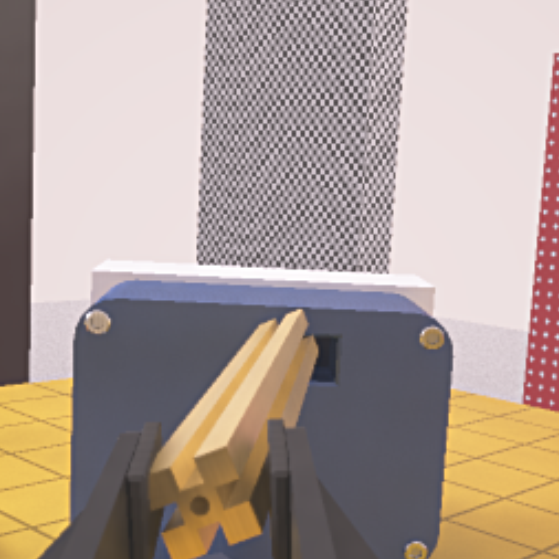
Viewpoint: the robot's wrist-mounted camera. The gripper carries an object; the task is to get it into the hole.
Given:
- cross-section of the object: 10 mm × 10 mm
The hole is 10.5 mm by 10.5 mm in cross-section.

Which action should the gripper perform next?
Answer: Swing the object's rear end 7 degrees to the right, pivoting on its tip. Roll it 25 degrees clockwise, as seen from its rear end. Shift the object 5.8 mm to the right and 6.1 mm toward the bottom of the picture. Then guide it straight in.
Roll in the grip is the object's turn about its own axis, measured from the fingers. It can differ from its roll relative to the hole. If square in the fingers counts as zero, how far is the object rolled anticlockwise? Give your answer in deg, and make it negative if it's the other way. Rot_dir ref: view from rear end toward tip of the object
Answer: 21
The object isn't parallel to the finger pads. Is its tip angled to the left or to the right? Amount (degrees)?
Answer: right, 7 degrees
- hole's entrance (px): [313, 359]
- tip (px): [289, 337]
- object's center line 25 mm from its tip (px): [279, 355]
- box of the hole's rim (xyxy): [289, 336, 338, 383]
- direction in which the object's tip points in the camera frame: [0.07, -0.14, 0.99]
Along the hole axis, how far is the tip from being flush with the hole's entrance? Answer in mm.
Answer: Can't tell exactly when looking along the axis: roughly 0 to 22 mm. A side view would help.
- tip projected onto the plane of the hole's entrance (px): [288, 333]
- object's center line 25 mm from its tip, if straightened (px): [294, 358]
